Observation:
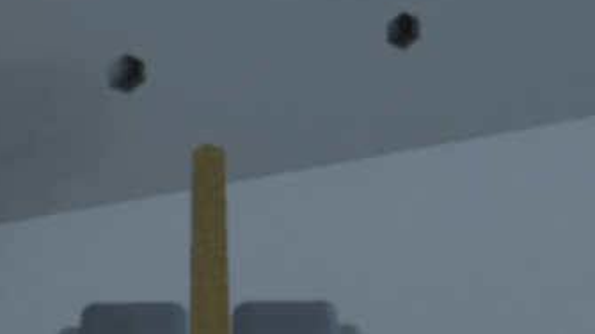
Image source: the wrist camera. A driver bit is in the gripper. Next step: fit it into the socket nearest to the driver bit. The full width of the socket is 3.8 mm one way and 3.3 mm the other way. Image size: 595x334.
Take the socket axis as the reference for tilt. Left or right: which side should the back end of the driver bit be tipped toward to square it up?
Right

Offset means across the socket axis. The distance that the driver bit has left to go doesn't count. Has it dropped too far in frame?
Yes

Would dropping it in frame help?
No

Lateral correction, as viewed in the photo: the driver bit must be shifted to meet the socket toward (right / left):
Left

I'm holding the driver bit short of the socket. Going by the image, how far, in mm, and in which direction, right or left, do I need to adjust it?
1.9 mm, left
